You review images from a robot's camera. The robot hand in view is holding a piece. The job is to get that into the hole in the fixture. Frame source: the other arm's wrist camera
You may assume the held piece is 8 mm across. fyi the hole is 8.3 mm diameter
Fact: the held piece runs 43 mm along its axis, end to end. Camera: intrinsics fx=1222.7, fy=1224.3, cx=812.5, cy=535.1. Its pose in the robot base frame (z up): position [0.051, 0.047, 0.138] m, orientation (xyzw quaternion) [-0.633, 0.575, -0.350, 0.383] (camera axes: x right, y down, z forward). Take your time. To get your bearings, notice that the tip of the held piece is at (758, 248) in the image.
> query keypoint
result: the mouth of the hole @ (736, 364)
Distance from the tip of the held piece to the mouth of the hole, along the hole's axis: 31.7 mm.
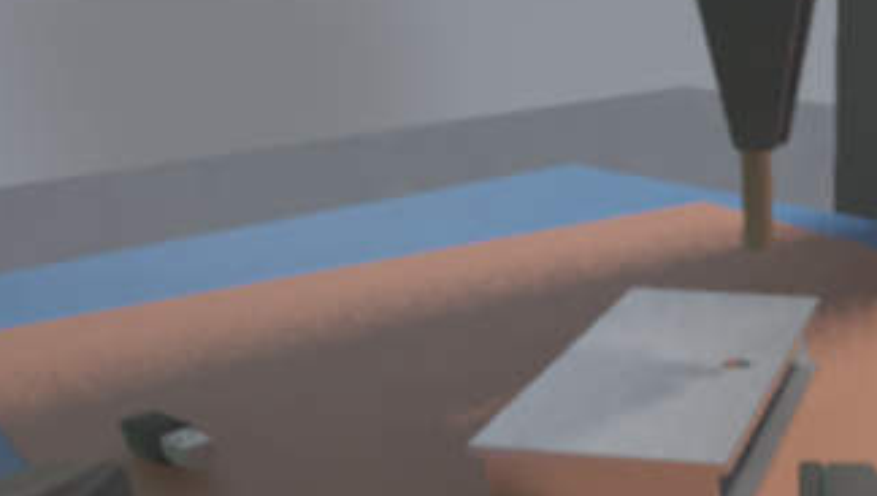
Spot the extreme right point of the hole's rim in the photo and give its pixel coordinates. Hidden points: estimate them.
(751, 363)
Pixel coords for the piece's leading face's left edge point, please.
(743, 249)
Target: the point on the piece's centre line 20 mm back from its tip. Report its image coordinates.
(756, 170)
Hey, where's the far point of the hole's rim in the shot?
(736, 359)
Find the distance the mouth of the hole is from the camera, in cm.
34.1 cm
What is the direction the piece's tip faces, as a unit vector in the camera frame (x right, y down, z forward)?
[0.01, 0.92, 0.38]
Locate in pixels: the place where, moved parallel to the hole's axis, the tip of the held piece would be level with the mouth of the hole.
(760, 363)
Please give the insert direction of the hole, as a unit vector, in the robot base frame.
[0.00, 0.00, -1.00]
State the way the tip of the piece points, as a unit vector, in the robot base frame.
[-0.09, -0.02, -1.00]
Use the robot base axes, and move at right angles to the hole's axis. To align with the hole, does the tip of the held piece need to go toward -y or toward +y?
+y
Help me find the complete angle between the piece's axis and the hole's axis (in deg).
5°
